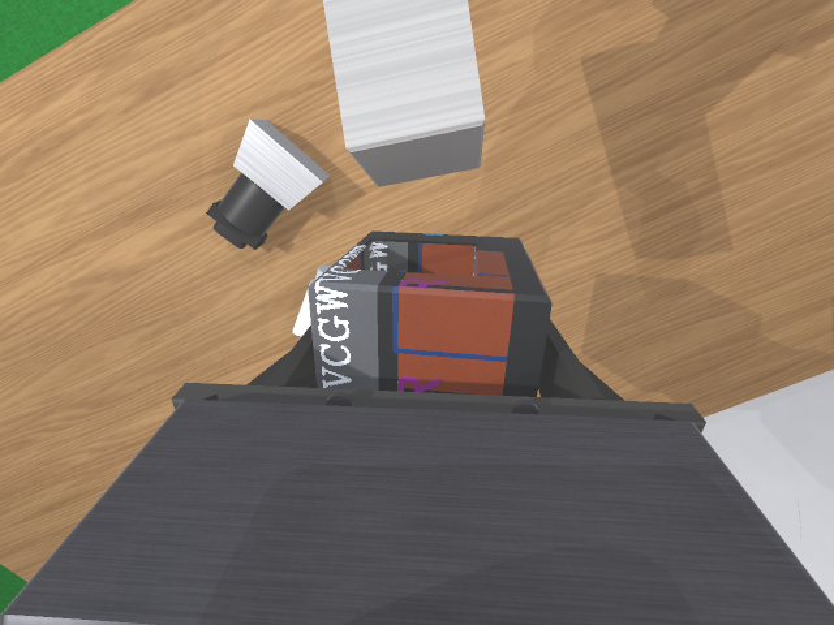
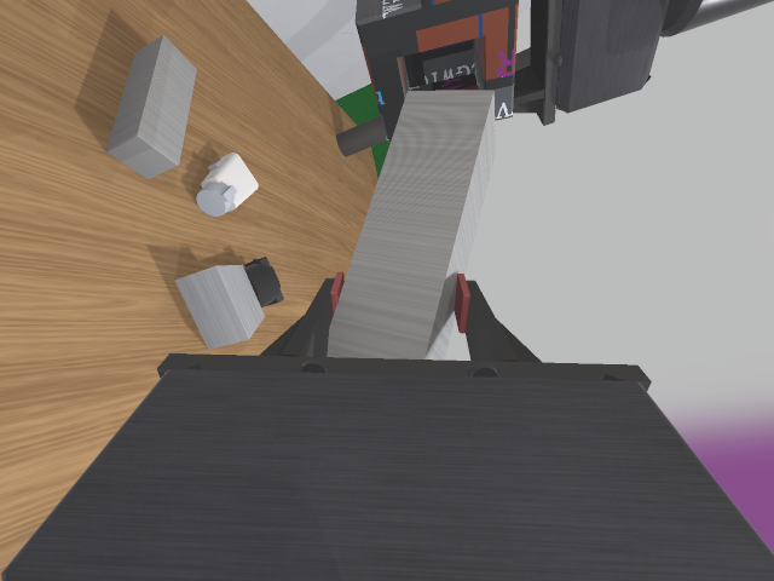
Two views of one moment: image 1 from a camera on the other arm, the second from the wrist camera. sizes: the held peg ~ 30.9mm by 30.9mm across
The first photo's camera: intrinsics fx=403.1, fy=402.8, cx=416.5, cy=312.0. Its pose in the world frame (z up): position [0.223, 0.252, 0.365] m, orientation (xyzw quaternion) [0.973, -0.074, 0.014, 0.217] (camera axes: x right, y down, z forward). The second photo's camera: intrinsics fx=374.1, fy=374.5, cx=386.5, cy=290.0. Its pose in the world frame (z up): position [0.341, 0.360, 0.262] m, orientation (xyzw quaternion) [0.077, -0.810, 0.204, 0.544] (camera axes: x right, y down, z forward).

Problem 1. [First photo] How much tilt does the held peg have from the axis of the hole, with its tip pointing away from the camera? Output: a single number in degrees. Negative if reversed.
-22
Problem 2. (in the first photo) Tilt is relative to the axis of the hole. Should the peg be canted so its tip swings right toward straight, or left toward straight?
Left
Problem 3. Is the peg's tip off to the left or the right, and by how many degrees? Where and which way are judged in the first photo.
The right, 10°
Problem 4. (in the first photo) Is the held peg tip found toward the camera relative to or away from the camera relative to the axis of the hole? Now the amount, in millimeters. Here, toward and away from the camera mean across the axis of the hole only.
Toward, 2 mm
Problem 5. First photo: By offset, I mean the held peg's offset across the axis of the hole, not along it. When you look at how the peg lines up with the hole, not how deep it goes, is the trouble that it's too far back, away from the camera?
No
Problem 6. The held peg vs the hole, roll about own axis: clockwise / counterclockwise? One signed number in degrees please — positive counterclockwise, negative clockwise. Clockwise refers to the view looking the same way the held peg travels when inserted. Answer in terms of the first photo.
2
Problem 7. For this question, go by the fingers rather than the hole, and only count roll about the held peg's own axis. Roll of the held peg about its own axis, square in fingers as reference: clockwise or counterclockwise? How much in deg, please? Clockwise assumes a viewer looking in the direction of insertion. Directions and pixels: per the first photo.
Counterclockwise, 15°
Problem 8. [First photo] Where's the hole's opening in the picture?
(416, 254)
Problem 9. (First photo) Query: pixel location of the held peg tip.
(422, 161)
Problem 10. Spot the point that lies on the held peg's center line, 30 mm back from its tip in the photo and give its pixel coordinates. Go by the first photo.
(404, 43)
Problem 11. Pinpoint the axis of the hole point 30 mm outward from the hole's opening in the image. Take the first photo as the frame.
(419, 139)
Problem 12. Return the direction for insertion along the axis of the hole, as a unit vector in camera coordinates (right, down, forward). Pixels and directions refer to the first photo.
[-0.02, 0.92, 0.39]
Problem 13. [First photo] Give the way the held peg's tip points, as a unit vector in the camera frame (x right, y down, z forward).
[0.15, 0.99, 0.02]
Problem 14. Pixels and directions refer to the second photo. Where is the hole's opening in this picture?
(444, 89)
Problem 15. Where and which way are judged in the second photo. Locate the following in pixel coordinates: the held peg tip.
(454, 121)
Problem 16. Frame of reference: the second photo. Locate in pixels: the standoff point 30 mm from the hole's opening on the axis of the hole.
(451, 132)
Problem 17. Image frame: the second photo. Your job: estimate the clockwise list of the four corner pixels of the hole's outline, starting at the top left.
(398, 58), (483, 37), (485, 116), (412, 131)
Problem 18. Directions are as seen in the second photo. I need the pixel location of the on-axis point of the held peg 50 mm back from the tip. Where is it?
(422, 236)
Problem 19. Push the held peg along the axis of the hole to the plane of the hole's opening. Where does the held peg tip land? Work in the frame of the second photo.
(448, 85)
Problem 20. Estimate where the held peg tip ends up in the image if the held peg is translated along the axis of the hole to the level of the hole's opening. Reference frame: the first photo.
(420, 256)
